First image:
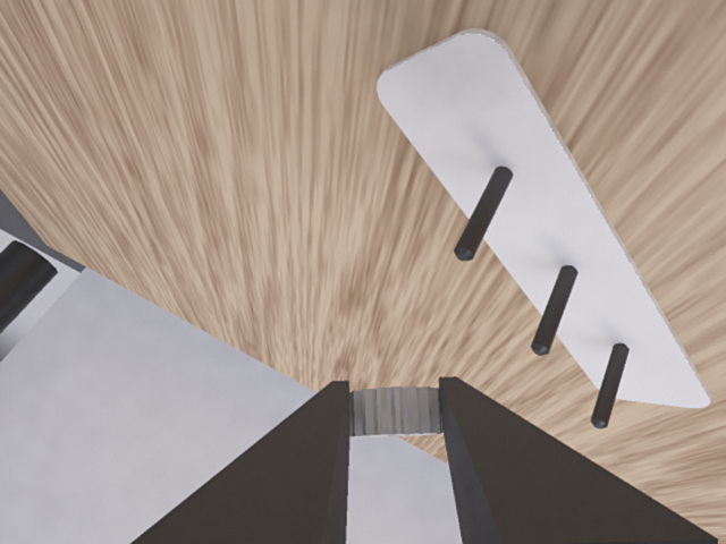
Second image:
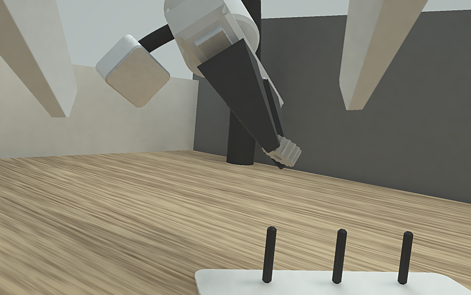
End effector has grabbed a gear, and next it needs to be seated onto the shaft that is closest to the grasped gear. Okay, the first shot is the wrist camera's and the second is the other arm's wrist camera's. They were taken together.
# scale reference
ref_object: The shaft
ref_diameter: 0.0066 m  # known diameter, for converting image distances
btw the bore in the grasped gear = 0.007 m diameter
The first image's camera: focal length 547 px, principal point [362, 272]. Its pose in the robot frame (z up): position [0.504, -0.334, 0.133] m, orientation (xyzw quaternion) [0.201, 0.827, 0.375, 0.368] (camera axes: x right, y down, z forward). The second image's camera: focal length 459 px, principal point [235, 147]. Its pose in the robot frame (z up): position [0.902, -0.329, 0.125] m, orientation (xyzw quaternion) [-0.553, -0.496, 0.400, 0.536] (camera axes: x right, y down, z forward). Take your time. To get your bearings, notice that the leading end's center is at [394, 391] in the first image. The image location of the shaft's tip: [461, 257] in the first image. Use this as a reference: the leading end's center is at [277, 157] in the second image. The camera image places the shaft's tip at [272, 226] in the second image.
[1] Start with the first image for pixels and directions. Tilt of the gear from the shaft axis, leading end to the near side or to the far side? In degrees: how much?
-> near side, 11.1 degrees

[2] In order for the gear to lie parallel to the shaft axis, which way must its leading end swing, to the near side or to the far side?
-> far side

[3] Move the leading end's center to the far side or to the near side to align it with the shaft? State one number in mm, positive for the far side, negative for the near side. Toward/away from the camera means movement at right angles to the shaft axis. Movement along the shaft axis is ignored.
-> 1

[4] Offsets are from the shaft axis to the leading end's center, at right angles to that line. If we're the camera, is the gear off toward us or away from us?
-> toward us

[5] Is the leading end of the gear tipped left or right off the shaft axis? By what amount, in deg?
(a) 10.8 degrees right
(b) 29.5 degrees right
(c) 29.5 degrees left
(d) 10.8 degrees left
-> c

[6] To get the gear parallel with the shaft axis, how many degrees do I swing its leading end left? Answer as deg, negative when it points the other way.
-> -29.5
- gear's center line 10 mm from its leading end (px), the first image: [396, 430]
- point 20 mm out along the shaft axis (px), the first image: [435, 310]
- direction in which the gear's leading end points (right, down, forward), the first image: [-0.03, -0.95, 0.31]
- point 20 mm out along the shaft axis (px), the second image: [275, 197]
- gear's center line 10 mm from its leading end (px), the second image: [284, 144]
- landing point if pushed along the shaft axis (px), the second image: [270, 226]
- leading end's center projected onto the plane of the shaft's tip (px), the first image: [462, 255]

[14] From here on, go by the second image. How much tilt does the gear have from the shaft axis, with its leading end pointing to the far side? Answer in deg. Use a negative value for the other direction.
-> -21.2

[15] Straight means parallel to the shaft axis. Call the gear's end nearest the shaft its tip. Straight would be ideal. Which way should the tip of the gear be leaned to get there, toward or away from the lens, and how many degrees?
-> Away from the lens, 21.2°
